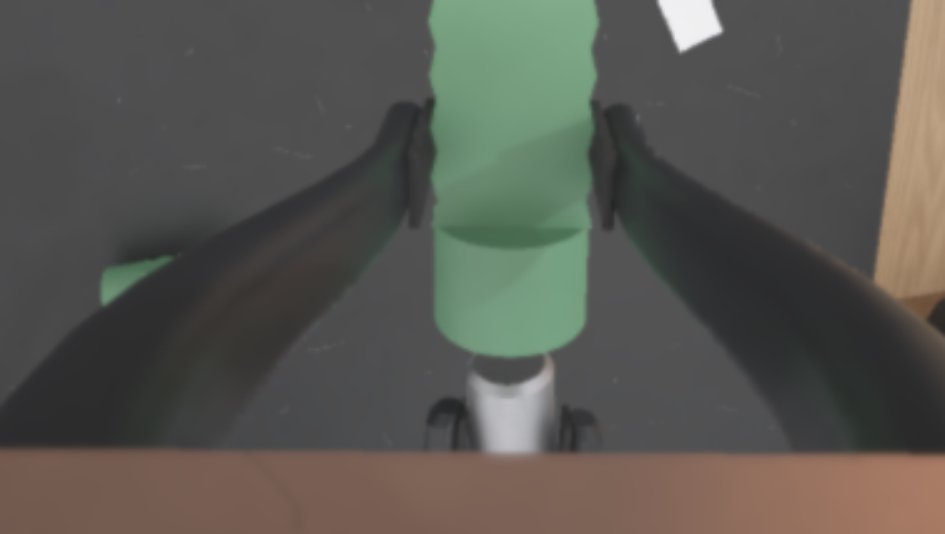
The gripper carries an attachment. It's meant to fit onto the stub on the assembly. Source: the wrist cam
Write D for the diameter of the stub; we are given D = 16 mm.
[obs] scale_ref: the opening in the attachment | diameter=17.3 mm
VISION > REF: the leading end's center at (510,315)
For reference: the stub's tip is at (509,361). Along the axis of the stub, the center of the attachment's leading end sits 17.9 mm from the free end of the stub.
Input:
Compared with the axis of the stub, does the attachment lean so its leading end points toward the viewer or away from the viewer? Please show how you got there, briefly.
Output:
If it were straight, the attachment would be seen about 56° from end-on
It's seen about 60° from end-on
Its tail end leans 60 - 56 = 4° away from the viewer, so its leading end points toward the viewer
So: Toward
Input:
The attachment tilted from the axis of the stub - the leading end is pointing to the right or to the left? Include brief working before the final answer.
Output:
Leading end at (510,315)
50 mm back along its center line: (513,7)
If it were straight, that would be at (499,12)
The difference has a component of 14.5 px to the right
At about 6.94 px/mm, that's 14.5 / 6.94 = 2.1 mm
Its tail end leans asin(2.1 / 50) = 2° that way, so its leading end points to the left
So: Left
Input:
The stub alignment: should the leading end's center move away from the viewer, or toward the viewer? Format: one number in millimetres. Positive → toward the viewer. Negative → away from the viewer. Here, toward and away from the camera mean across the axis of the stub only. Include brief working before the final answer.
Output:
Leading end at (510,315), stub at (509,361)
Gap along the axis ≈ 17.9 mm
Pushed straight on, it lands at (513,408)
Its miss has a component of 46.8 px toward the viewer
Scale that way ≈ 3.8 px/mm
Offset = 46.8 / 3.8 = 12.3 mm
So: -12.3
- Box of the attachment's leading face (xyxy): [435, 278, 584, 357]
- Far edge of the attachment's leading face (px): (508,278)
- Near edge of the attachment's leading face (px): (512,357)
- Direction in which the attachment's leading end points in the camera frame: [-0.01, 0.97, 0.25]
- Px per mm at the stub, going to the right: 5.6
